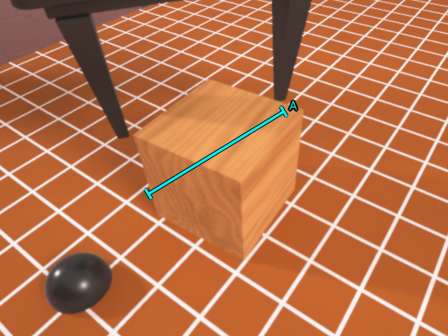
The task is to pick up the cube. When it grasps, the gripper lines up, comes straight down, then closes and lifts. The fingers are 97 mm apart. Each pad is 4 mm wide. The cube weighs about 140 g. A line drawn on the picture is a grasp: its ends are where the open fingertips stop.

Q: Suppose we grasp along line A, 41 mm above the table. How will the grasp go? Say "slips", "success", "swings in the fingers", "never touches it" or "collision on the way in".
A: success
